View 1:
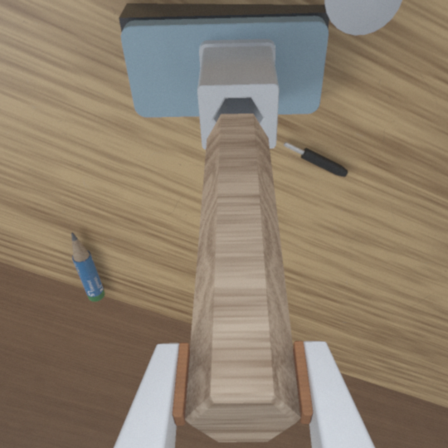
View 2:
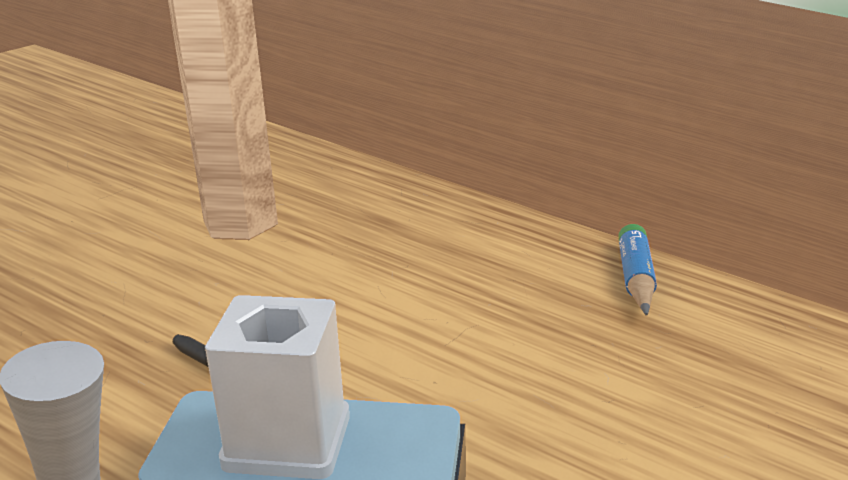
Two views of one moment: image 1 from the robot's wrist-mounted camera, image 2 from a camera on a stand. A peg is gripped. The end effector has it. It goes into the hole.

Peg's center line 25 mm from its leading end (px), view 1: (238, 171)
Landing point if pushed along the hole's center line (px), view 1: (236, 82)
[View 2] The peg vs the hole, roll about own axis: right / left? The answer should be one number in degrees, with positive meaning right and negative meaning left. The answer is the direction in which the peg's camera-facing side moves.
0.0
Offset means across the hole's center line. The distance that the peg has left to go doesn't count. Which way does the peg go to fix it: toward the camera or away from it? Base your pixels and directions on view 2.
Away from the camera, 19.6 mm.
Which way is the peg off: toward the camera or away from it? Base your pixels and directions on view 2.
Toward the camera, 19.6 mm.
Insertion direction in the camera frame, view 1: [0.00, -0.69, 0.72]
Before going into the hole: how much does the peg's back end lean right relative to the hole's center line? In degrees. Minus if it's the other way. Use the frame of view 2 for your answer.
0.0
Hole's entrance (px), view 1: (238, 119)
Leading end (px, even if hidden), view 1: (237, 137)
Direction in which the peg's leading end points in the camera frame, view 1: [0.00, -0.69, 0.72]
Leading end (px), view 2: (241, 225)
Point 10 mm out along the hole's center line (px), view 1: (238, 128)
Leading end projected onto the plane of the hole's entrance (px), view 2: (259, 354)
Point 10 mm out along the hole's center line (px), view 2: (269, 301)
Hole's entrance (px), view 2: (272, 323)
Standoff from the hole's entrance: 53.3 mm
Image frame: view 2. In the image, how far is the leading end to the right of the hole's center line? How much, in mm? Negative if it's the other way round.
-6.4
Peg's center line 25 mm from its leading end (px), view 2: (231, 157)
